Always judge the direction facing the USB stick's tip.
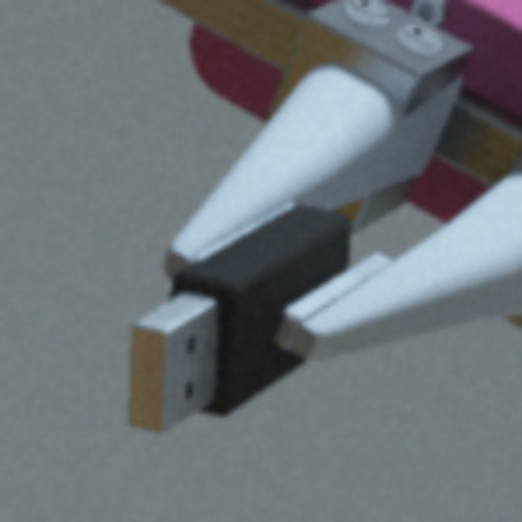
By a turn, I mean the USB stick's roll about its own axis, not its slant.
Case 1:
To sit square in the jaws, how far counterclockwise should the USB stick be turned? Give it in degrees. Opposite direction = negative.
-19
